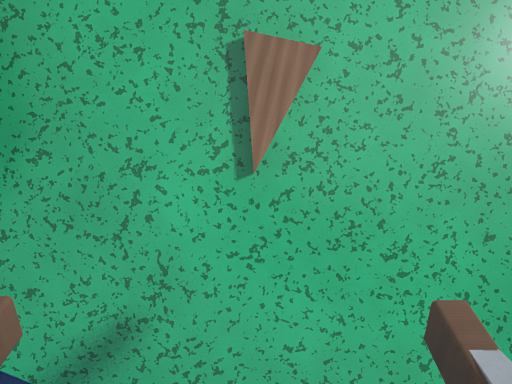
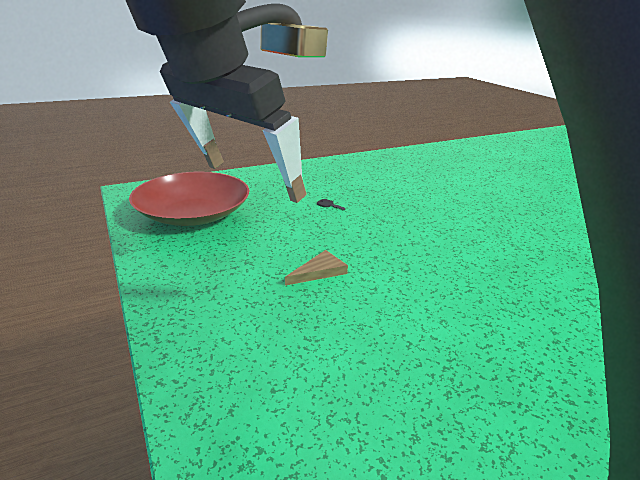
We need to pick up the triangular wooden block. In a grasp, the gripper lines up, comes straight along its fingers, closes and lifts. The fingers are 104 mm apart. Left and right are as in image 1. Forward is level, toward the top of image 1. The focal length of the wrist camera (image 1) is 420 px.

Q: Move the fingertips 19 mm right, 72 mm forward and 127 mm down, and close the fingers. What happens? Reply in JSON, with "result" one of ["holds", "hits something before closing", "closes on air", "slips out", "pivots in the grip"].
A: {"result": "holds"}

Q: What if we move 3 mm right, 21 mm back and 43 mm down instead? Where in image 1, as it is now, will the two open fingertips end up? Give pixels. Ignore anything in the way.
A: [97, 328] and [386, 331]

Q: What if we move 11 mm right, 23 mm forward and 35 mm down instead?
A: [109, 210] and [420, 213]
